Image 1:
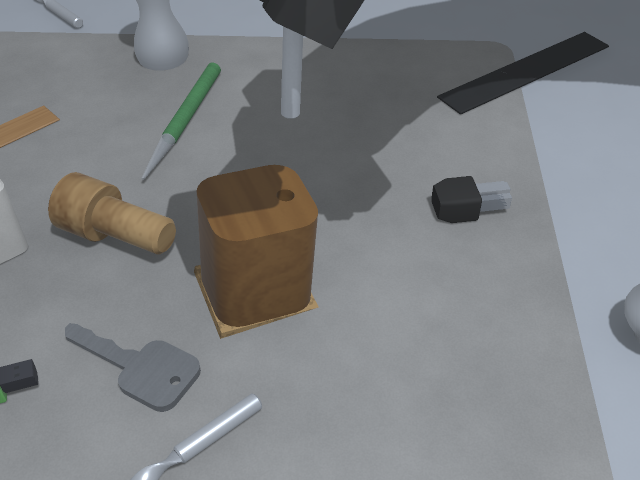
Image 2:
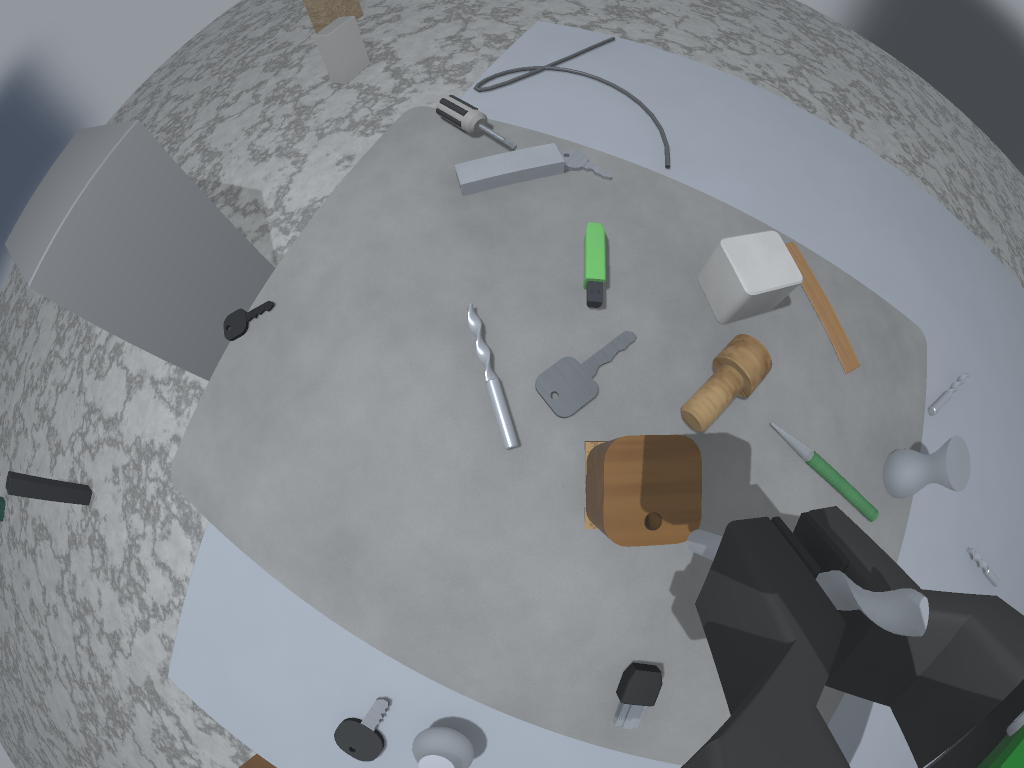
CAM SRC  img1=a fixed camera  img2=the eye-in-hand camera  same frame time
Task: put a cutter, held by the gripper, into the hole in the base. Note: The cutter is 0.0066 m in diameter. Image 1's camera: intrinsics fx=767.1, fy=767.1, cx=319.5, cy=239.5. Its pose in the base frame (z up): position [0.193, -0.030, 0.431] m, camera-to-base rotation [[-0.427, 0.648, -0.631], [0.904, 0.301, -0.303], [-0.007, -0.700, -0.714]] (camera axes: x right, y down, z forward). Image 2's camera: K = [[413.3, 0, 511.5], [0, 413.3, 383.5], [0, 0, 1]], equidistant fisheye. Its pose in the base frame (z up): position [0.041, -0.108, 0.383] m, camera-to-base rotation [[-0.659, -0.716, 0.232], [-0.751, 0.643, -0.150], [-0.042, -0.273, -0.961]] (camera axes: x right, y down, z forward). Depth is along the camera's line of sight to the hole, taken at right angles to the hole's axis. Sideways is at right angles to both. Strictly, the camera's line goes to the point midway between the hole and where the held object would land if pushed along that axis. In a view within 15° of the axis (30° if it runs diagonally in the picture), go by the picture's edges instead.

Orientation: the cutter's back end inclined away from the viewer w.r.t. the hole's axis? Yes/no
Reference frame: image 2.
Yes
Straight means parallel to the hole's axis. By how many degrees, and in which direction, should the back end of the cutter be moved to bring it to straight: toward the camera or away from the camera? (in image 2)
3°, toward the camera
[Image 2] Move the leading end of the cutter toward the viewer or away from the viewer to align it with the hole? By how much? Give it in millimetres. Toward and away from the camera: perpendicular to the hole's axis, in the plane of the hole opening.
Toward, 3 mm
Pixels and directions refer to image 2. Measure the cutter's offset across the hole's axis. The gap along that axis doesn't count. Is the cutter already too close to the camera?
No
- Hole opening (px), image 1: [285, 195]
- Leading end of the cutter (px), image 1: [290, 114]
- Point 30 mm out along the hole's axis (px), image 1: [288, 130]
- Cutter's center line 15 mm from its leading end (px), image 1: [291, 76]
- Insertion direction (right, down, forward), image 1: [-0.07, 0.72, 0.69]
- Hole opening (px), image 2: [653, 521]
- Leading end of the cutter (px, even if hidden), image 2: [696, 540]
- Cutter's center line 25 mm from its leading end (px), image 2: [741, 557]
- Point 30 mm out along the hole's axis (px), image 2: [682, 533]
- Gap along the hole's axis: 35 mm
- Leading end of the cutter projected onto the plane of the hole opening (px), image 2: [660, 524]
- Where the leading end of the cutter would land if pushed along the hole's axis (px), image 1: [286, 190]
